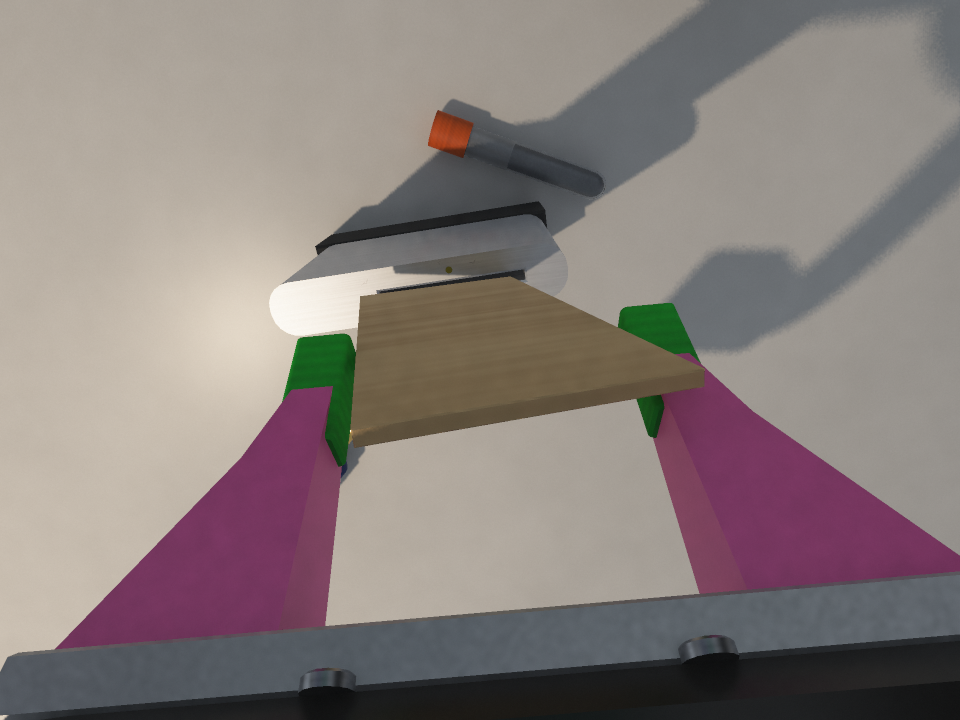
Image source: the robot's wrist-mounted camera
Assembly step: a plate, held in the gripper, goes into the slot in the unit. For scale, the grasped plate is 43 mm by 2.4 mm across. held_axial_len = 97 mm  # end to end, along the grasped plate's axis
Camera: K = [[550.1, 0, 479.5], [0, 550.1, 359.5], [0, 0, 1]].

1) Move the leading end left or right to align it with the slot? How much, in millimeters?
Right, 4 mm

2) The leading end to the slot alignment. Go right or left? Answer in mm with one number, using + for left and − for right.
-4

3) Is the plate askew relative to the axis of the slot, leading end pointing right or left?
Left

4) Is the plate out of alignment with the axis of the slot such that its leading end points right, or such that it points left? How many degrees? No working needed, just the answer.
Left, 9 degrees

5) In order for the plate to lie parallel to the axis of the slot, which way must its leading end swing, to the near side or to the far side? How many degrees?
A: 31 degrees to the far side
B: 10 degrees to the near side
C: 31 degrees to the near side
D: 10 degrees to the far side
B

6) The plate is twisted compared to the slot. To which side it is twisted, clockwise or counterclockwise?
Clockwise

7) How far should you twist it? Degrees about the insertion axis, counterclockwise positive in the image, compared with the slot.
+4
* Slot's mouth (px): (451,286)
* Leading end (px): (437,290)
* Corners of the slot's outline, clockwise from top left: (378,292), (524,269), (525,280), (381,302)
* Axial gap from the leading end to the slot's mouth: 7 mm
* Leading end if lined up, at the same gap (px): (450,292)
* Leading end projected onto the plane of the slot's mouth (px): (439,283)
